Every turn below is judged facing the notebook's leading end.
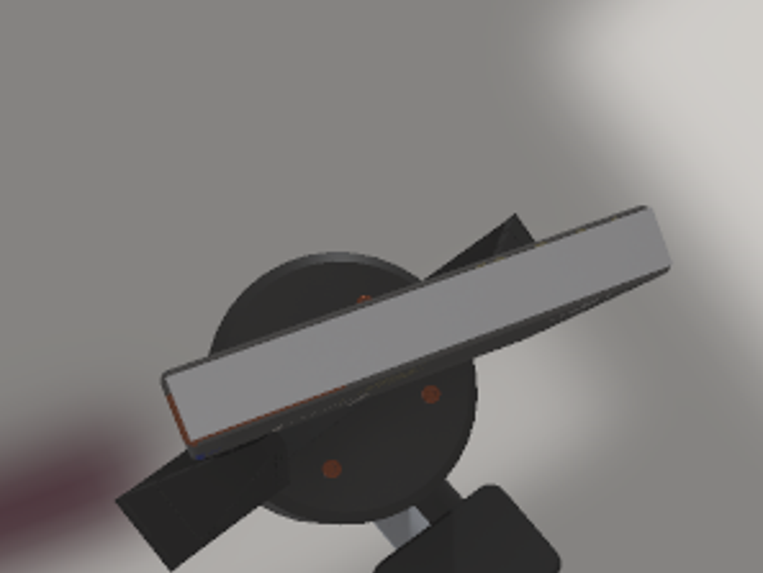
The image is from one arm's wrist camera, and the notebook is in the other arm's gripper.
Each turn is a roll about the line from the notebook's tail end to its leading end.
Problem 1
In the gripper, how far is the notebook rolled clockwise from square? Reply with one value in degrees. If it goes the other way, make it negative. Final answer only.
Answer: 15.7

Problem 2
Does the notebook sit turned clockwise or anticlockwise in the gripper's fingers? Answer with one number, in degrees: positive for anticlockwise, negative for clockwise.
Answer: -15.7
